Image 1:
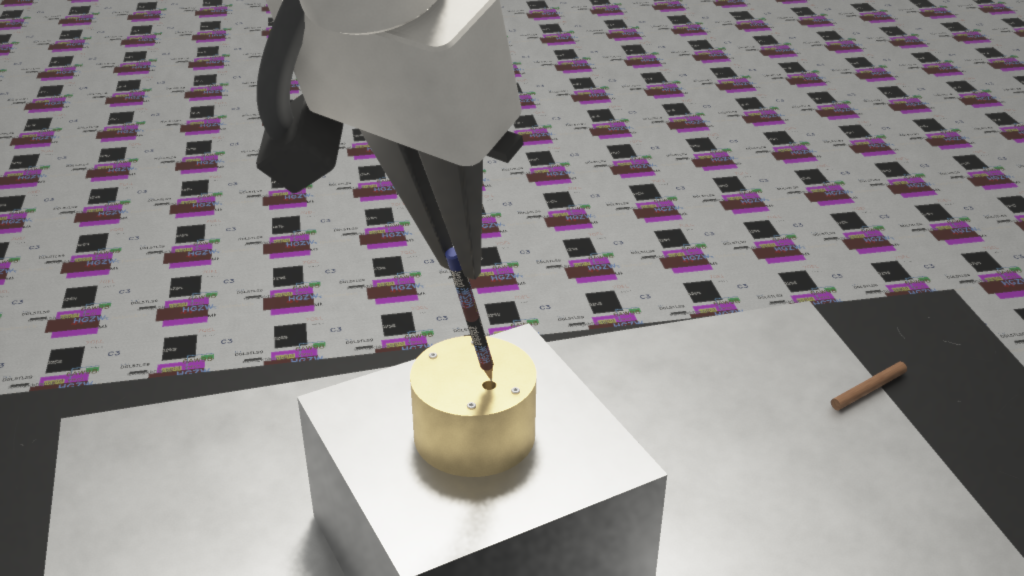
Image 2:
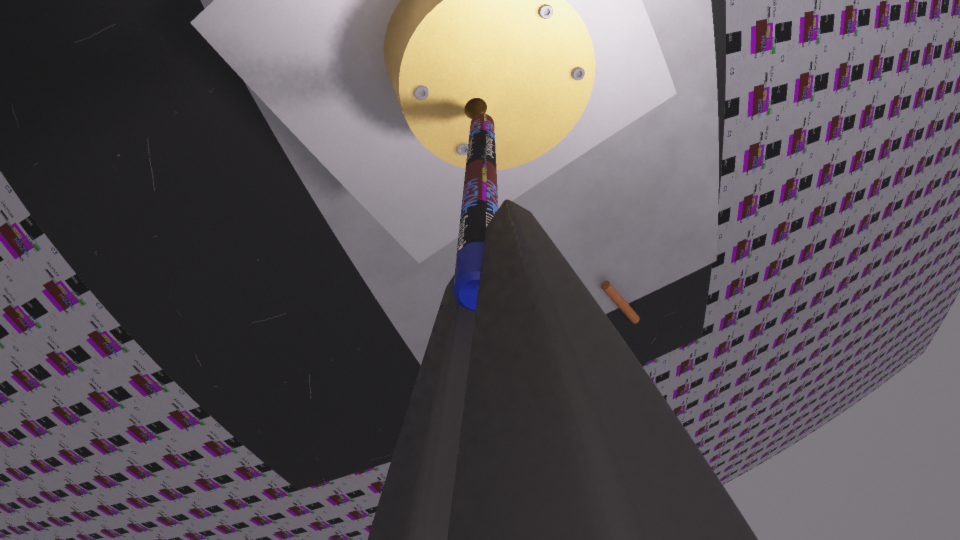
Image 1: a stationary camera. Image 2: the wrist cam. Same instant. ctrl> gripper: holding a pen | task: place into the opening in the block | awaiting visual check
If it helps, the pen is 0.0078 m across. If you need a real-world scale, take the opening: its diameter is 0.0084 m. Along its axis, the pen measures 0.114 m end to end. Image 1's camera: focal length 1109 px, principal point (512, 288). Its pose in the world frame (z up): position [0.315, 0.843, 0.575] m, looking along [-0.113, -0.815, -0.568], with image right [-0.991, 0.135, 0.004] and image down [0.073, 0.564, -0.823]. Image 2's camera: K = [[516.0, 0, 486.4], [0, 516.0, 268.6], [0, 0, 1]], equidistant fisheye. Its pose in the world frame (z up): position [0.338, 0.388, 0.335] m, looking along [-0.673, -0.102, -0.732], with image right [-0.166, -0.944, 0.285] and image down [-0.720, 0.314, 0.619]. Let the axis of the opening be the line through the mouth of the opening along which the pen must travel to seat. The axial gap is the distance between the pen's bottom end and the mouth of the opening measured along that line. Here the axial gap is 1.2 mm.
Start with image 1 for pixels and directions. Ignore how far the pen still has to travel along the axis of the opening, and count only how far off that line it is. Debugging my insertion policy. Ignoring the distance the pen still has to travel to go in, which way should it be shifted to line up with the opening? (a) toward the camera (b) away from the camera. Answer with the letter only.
a

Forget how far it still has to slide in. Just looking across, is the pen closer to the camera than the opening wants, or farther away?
farther away

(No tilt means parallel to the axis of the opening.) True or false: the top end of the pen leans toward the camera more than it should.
True

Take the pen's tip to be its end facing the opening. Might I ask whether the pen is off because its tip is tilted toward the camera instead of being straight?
No

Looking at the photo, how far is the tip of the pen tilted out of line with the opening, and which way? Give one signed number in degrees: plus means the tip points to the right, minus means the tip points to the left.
9.5°

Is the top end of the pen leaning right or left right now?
Left
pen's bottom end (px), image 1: (491, 381)
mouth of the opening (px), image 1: (489, 385)
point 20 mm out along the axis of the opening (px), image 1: (489, 357)
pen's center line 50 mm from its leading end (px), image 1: (476, 329)
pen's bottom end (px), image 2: (482, 112)
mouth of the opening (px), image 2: (475, 108)
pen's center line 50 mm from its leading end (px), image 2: (481, 158)
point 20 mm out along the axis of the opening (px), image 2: (492, 130)
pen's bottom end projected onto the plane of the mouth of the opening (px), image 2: (481, 111)
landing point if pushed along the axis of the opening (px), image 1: (491, 382)
